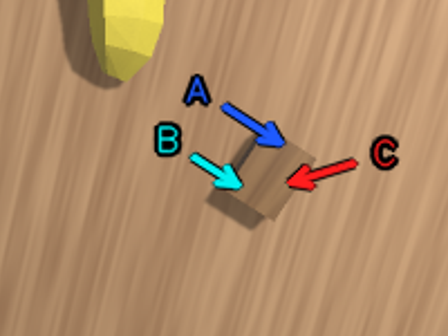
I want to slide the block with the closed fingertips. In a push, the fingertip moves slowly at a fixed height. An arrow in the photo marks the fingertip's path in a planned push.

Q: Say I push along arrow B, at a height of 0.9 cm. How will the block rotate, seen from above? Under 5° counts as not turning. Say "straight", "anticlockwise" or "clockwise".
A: anticlockwise
